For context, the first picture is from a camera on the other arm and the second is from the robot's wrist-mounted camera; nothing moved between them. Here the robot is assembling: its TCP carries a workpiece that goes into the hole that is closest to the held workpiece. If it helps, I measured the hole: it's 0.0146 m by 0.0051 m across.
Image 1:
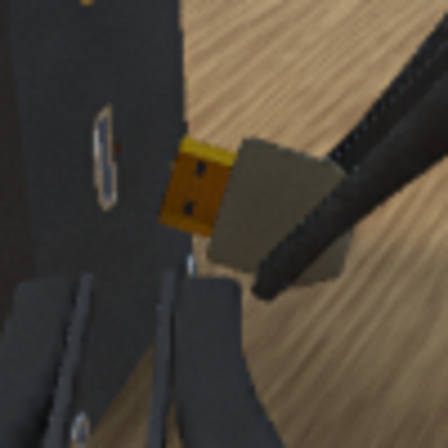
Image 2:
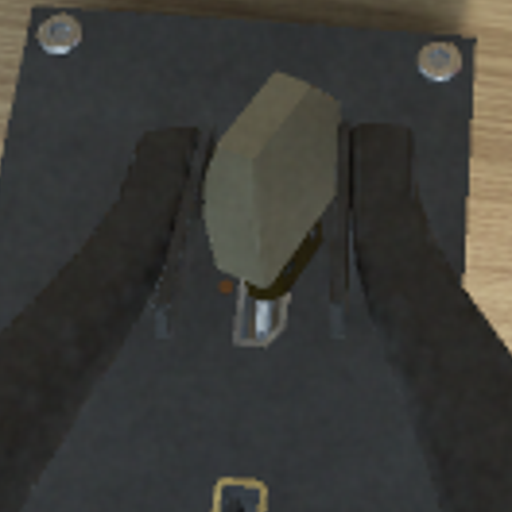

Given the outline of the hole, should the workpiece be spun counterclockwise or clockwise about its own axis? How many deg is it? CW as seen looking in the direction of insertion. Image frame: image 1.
24.3° counterclockwise

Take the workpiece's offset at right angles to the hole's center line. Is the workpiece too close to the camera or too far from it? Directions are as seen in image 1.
Too close

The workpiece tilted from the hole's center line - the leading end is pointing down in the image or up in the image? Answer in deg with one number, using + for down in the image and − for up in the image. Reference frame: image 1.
-11.8

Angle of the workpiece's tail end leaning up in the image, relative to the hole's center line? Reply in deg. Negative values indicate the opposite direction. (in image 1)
-11.8

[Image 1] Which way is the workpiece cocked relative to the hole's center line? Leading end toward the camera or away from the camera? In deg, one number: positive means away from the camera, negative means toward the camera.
-11.0

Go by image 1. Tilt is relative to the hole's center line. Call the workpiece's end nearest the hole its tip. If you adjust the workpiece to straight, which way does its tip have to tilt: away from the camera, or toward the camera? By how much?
Away from the camera, 11.0 degrees
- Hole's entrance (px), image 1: [104, 161]
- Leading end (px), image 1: [170, 179]
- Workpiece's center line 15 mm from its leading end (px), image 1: [262, 208]
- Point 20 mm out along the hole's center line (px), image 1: [222, 173]
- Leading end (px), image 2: [290, 263]
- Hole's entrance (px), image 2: [264, 290]
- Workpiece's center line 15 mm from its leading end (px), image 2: [278, 193]
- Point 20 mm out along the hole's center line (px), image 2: [253, 240]
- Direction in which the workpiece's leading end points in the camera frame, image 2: [0.05, 0.64, 0.77]
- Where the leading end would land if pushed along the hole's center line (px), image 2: [294, 293]
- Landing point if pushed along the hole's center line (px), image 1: [94, 171]
